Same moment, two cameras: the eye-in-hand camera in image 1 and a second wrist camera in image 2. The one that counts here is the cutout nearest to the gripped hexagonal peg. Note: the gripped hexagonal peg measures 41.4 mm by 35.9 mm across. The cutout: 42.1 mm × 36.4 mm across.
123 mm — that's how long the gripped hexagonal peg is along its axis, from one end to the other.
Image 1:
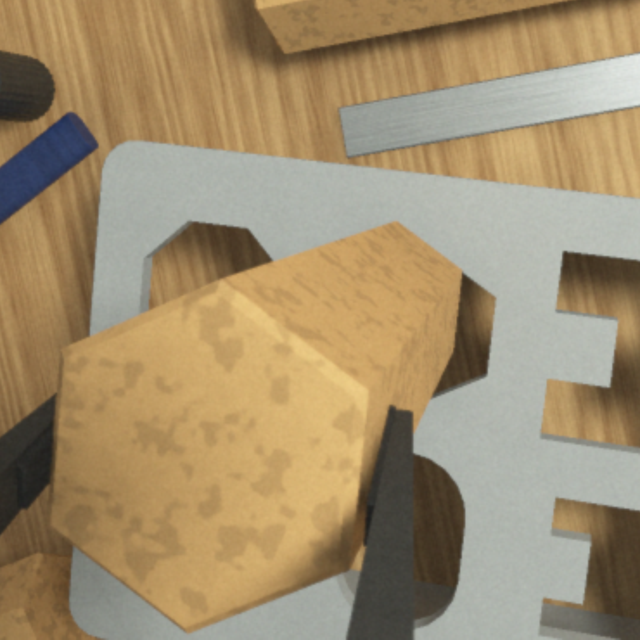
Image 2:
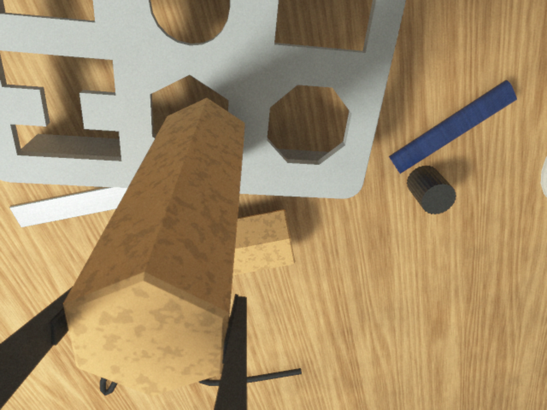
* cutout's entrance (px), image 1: [423, 327]
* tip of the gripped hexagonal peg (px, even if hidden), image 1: [388, 300]
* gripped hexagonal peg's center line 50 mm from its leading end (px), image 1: [344, 338]
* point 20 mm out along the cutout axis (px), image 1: [407, 343]
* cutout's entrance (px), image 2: [189, 118]
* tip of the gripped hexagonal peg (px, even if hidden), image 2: [206, 139]
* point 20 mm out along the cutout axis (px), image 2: [185, 133]
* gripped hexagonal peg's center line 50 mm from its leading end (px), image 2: [191, 190]
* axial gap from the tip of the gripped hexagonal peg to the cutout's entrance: 7.1 mm
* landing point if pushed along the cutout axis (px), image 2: [207, 134]
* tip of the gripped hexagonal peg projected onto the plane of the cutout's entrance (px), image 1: [394, 296]

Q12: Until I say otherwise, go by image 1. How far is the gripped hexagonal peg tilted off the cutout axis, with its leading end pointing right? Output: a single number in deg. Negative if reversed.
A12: -2.8

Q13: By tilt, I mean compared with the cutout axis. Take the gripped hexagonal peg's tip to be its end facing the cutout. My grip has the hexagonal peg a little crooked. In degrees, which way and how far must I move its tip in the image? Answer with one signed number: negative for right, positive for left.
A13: -2.8°

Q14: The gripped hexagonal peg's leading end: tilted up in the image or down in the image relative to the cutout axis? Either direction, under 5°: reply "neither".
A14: neither

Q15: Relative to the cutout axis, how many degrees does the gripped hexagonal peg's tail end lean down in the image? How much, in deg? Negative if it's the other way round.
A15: -0.5

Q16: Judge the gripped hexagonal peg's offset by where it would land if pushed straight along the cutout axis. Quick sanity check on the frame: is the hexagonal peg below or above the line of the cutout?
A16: Above

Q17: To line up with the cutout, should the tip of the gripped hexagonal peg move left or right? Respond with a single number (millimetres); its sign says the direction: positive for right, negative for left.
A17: 7.6
